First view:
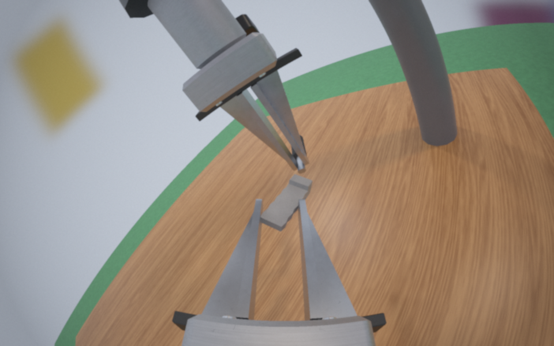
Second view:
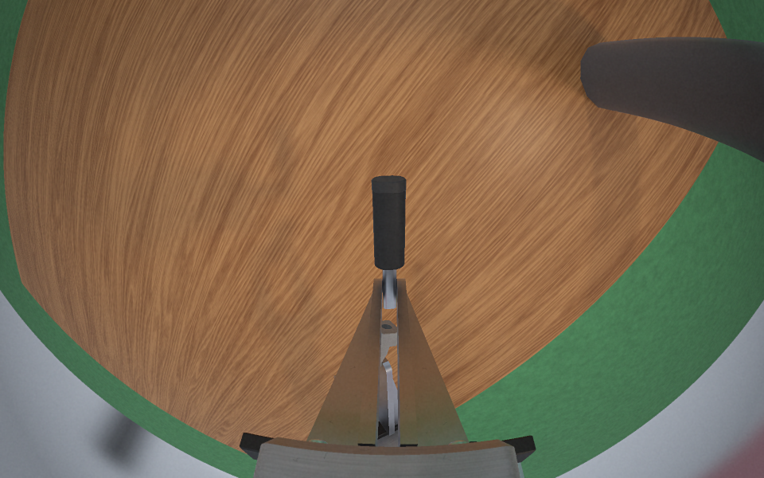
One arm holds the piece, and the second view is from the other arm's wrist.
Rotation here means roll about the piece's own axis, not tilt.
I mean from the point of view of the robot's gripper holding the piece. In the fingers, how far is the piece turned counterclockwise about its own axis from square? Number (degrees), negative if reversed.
-6
